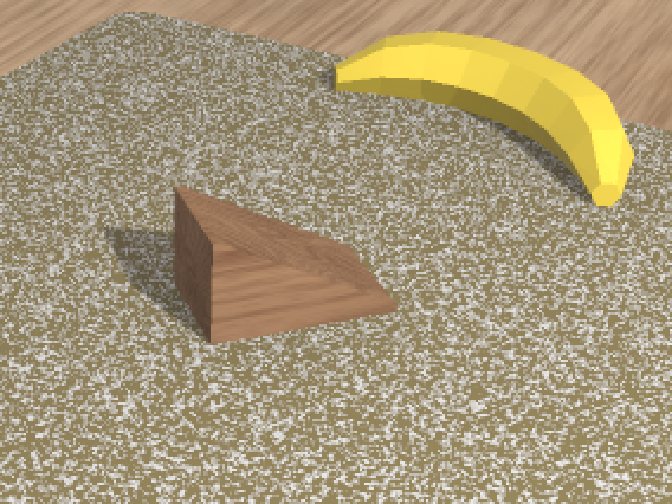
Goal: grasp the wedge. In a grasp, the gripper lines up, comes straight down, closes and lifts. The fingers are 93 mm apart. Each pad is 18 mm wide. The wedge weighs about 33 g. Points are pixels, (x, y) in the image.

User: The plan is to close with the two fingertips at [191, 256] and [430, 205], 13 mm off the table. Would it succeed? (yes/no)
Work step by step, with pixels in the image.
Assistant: Way in: a finger hits the wedge at [174, 186].
Answer: no
